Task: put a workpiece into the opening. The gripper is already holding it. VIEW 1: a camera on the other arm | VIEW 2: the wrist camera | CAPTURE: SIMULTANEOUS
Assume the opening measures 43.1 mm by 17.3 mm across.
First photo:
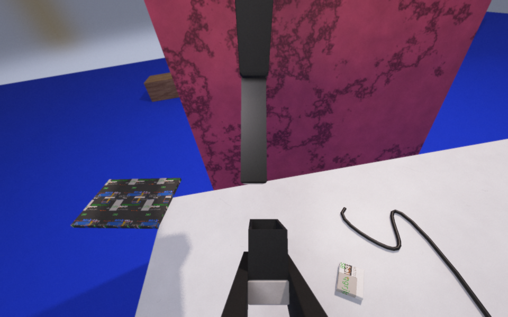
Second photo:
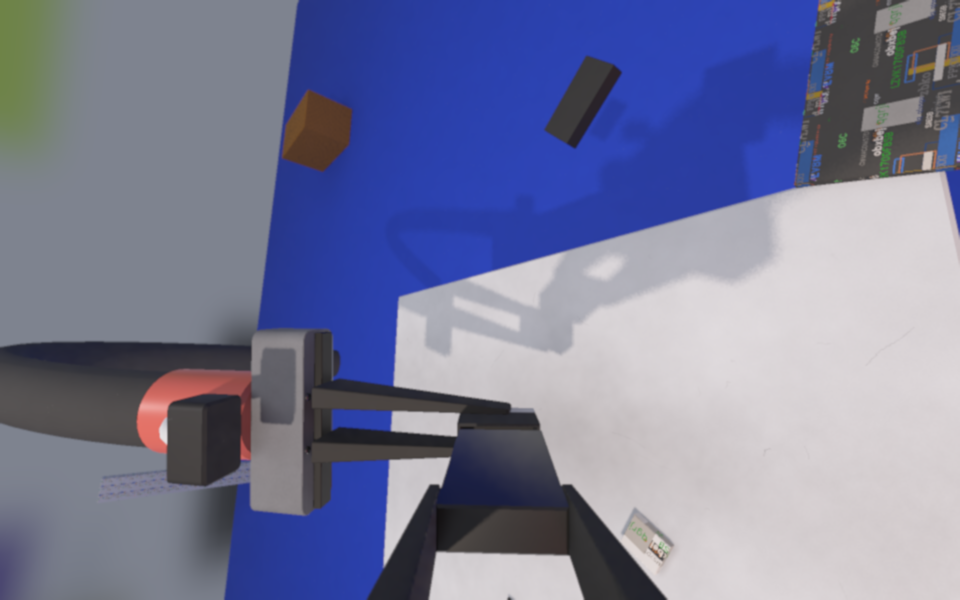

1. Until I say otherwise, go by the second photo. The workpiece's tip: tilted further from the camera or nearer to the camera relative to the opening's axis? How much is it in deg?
0°

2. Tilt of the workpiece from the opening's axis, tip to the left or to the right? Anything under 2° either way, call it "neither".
neither

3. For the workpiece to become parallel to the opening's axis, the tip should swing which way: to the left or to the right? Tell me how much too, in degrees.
1° left

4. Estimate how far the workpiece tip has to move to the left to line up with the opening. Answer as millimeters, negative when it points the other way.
0.8

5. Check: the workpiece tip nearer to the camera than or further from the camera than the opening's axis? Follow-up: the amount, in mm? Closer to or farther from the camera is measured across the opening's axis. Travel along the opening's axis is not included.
7.4 mm nearer

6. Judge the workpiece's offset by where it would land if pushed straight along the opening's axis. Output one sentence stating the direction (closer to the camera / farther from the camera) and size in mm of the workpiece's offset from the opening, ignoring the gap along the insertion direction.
The workpiece is 7.4 mm closer to the camera.
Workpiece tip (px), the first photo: (253, 183)
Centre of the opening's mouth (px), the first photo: (265, 223)
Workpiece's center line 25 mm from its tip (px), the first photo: (253, 146)
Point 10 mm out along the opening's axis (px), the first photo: (265, 207)
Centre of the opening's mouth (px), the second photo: (498, 442)
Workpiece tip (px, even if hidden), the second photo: (500, 444)
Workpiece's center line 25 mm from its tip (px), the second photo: (500, 464)
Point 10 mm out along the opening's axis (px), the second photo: (499, 448)
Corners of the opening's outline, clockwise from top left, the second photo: (459, 426), (537, 427), (537, 458), (459, 457)
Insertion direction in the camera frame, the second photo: [0.02, 0.02, 1.00]
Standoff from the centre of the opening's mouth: 25.0 mm
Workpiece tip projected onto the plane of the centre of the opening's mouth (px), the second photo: (498, 428)
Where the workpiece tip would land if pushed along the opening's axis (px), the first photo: (253, 223)
